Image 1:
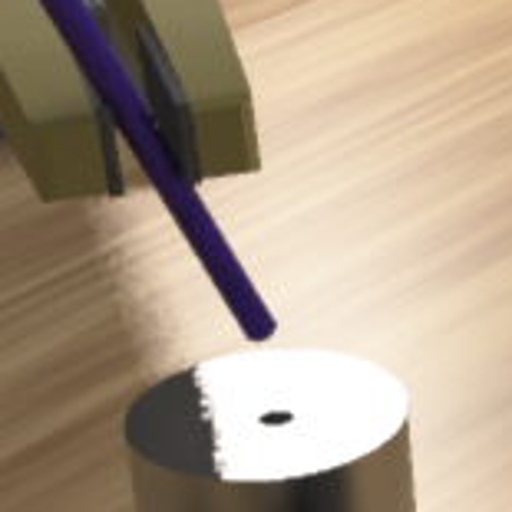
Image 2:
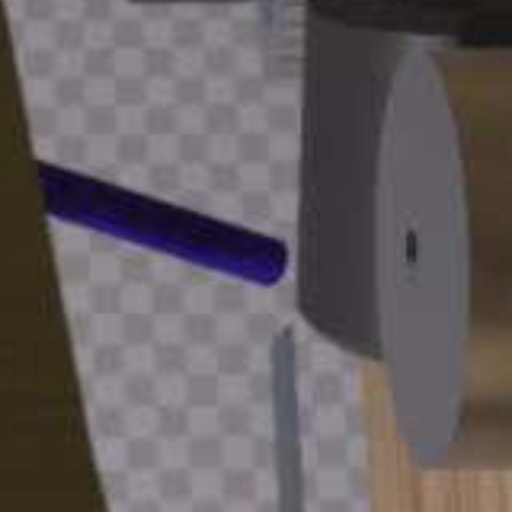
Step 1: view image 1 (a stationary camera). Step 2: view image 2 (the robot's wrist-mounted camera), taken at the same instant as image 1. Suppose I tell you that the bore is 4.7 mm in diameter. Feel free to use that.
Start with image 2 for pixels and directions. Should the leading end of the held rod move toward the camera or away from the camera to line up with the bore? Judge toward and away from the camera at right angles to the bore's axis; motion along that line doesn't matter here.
Away
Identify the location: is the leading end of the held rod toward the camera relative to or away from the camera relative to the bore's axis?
Toward
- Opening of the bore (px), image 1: (276, 418)
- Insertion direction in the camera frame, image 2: [1.00, -0.01, -0.02]
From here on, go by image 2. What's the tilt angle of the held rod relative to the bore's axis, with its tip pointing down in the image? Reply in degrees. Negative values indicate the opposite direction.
18
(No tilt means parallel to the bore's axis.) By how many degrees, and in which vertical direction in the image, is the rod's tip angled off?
18° down
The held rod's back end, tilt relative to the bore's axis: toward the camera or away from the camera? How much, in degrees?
12 degrees toward
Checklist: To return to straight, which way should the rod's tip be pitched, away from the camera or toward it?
The tip should be pitched 12° toward the camera.
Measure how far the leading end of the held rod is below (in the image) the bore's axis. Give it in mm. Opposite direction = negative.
1
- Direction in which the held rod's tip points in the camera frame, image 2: [0.94, 0.31, 0.15]
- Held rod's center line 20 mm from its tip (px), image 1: (184, 204)
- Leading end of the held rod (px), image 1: (264, 335)
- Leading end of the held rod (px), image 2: (281, 266)
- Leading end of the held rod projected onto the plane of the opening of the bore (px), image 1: (273, 412)
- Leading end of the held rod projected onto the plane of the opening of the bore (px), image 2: (416, 264)
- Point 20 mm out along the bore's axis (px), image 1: (259, 272)
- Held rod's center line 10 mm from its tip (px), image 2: (167, 228)
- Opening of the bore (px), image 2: (411, 254)
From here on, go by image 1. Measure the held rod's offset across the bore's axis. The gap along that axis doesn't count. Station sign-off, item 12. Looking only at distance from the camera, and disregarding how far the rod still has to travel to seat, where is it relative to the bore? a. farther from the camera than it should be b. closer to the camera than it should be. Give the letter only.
a
